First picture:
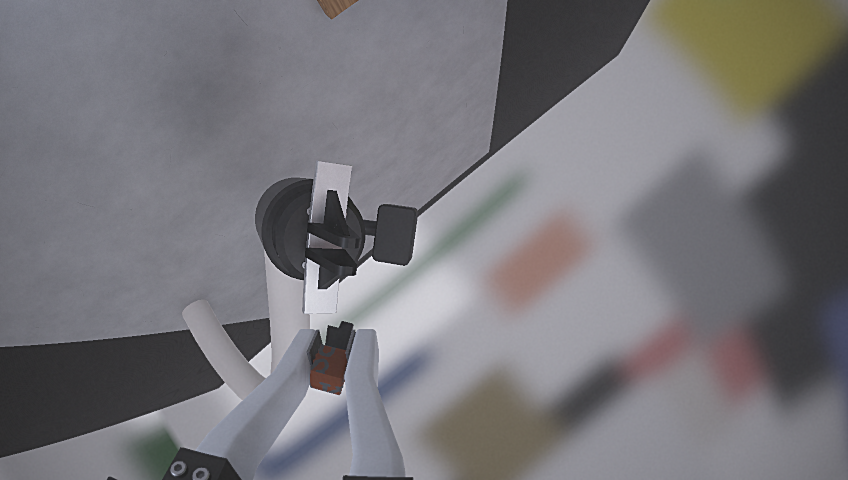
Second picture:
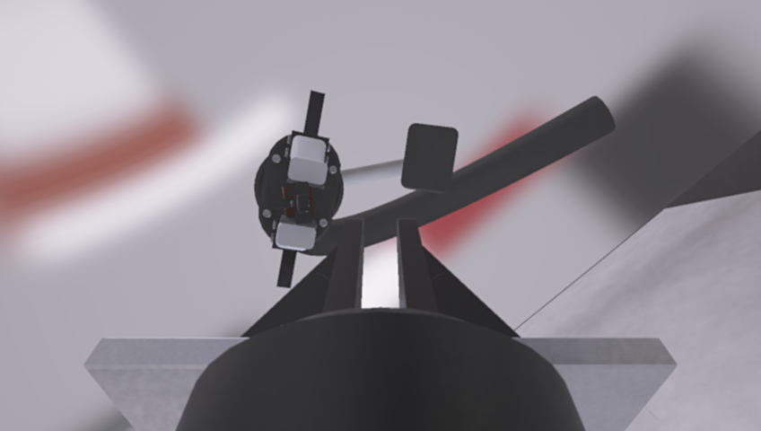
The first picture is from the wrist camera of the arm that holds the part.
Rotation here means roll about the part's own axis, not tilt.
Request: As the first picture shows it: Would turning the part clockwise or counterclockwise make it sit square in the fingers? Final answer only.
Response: counterclockwise

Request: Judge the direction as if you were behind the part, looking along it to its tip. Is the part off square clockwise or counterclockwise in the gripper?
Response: clockwise

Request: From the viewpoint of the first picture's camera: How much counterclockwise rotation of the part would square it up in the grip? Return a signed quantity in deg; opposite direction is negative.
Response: 15

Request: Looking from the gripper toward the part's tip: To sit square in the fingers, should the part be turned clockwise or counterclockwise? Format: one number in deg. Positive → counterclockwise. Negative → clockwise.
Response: 15
